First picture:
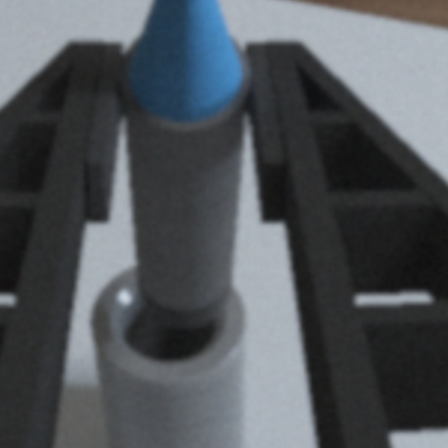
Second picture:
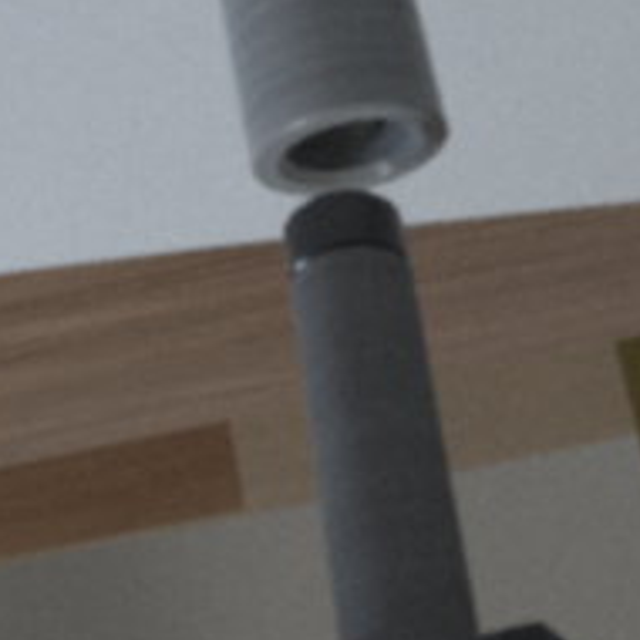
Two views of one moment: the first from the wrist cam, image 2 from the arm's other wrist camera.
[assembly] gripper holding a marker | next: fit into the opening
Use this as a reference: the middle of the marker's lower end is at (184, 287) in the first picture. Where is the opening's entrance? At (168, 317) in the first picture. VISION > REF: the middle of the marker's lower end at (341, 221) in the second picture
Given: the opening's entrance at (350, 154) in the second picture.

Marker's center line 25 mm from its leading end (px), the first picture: (184, 224)
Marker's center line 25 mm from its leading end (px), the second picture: (369, 395)
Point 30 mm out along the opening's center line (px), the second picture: (401, 379)
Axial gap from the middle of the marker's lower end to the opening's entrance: 8.7 mm
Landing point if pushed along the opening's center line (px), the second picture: (327, 158)
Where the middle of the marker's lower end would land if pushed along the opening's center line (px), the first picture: (186, 318)
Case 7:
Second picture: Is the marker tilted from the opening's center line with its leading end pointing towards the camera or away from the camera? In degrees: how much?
15° away
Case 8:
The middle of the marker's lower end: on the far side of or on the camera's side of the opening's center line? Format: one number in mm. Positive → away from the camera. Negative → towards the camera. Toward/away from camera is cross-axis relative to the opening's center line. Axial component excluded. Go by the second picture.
-0.1
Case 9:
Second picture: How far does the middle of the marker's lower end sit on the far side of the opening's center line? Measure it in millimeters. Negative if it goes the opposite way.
-0.1
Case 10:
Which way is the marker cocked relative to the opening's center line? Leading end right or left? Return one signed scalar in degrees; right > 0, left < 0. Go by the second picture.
2
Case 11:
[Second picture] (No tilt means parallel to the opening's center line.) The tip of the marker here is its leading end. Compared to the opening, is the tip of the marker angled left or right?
Right.
